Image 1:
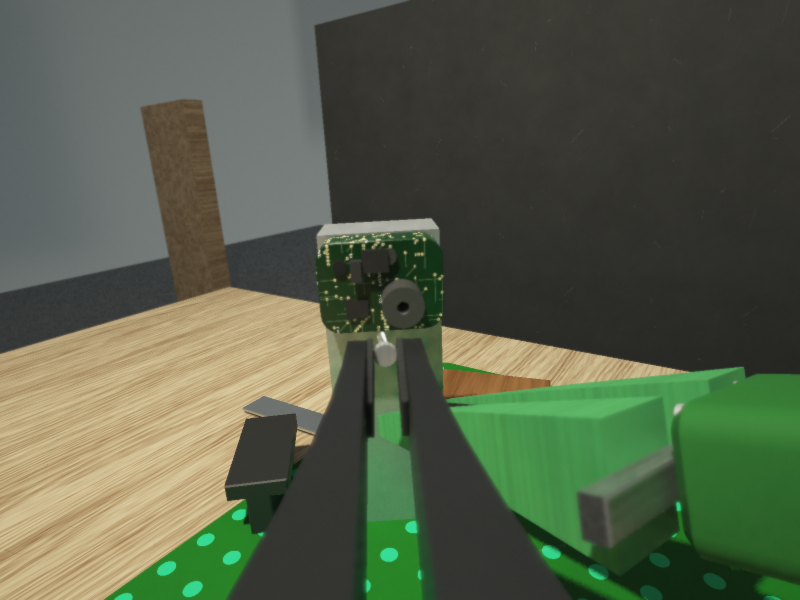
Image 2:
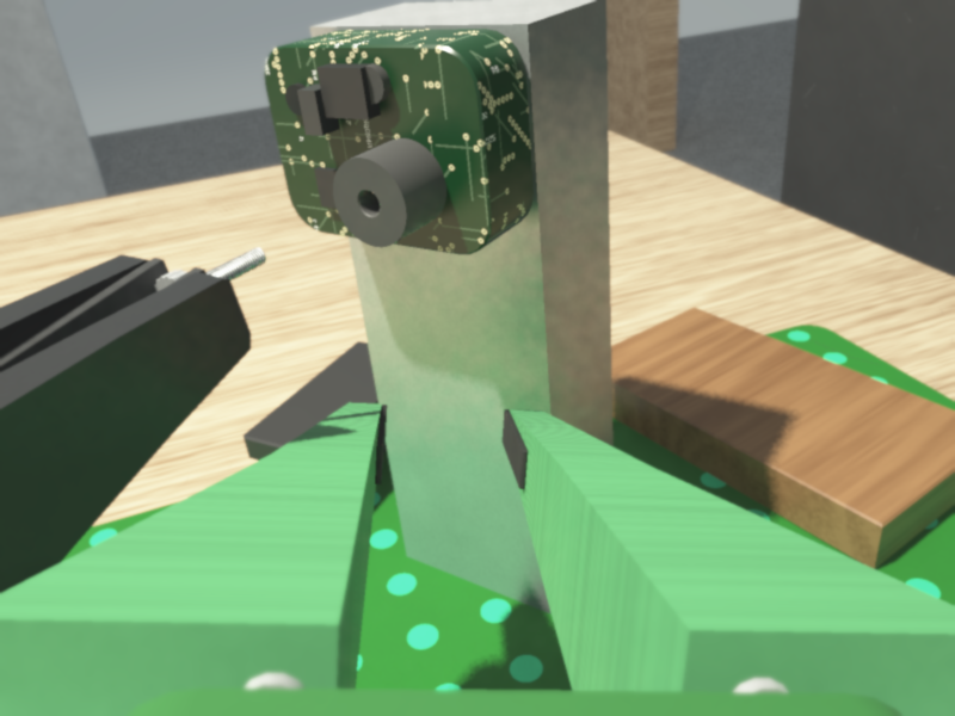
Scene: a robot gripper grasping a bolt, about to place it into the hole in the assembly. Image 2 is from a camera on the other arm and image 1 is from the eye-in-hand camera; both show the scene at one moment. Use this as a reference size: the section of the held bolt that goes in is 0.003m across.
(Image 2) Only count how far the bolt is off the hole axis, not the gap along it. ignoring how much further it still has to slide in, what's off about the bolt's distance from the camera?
it's too far
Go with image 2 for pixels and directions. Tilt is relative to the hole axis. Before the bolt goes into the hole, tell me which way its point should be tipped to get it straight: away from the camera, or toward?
Toward
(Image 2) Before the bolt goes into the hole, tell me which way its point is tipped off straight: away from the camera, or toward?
Away
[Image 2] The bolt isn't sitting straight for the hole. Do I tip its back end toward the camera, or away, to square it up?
Away
